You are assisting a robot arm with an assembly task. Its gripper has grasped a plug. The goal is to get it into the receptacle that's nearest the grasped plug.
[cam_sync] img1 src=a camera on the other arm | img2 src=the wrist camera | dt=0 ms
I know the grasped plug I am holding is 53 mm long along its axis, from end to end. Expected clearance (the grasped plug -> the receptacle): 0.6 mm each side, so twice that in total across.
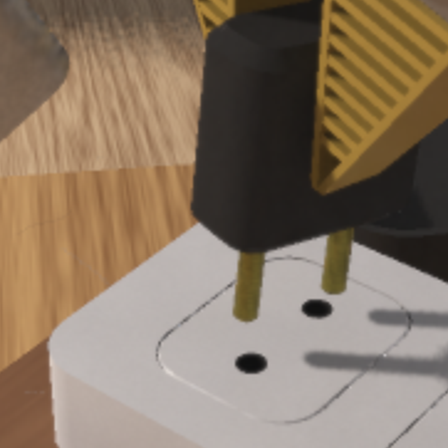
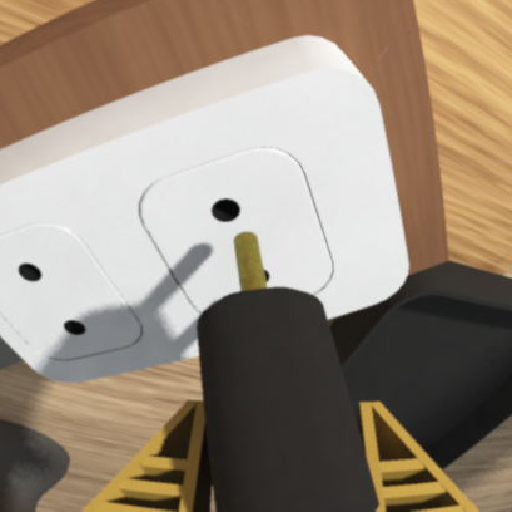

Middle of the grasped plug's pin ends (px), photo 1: [289, 303]
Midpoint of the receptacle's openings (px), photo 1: [284, 335]
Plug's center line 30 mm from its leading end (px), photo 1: [309, 147]
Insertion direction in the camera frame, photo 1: [0.02, 0.81, 0.59]
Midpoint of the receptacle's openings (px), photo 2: [242, 246]
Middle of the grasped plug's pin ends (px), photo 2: [246, 271]
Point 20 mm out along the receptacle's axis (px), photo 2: [250, 320]
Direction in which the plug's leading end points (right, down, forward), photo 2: [-0.17, -0.63, 0.76]
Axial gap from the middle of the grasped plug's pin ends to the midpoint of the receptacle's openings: 6.3 mm
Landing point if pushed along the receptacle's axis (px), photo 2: [244, 250]
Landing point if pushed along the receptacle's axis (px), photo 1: [288, 331]
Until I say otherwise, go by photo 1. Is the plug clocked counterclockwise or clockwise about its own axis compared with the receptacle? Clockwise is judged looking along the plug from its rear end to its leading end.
Clockwise
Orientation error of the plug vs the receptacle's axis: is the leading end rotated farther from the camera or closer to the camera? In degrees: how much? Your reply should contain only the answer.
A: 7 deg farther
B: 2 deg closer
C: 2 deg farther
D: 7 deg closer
D
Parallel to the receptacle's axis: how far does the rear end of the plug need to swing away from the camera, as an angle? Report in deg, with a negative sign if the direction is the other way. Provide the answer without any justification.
-7
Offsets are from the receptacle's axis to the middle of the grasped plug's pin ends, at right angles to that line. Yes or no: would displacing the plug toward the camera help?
Yes
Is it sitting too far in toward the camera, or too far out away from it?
Too far out away from it
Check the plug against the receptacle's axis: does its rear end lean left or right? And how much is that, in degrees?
Right, 5 deg
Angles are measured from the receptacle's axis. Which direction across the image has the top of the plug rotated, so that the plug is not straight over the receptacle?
Right
